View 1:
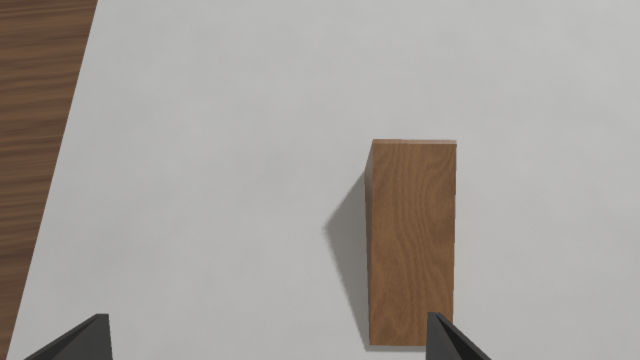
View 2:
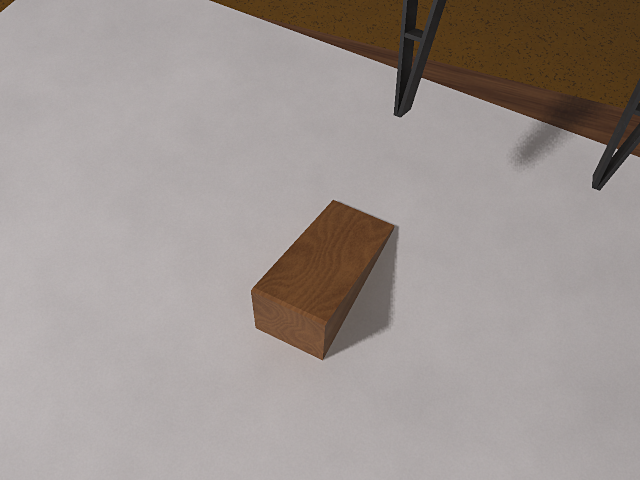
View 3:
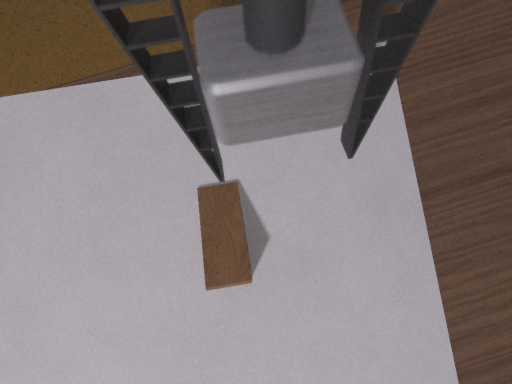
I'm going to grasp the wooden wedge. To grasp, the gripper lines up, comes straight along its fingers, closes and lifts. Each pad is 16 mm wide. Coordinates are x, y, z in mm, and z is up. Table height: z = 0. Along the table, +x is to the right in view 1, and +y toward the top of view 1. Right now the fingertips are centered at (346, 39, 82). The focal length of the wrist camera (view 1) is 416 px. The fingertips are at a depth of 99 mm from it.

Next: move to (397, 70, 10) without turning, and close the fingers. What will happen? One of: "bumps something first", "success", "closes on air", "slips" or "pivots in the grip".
success
